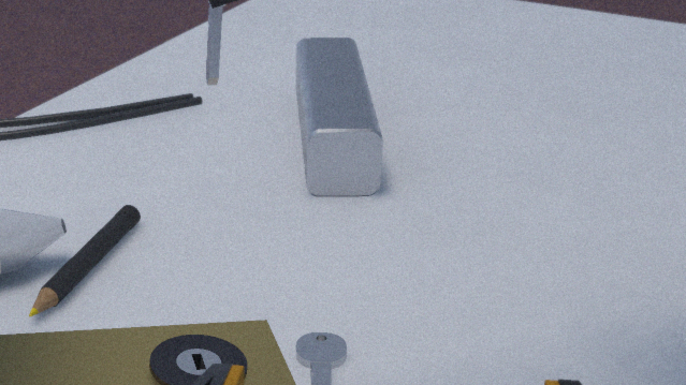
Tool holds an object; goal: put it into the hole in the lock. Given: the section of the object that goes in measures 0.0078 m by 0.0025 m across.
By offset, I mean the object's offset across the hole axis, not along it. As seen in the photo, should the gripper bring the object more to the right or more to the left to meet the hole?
It should bring it more to the right.

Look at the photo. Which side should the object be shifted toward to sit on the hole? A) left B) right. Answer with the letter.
B
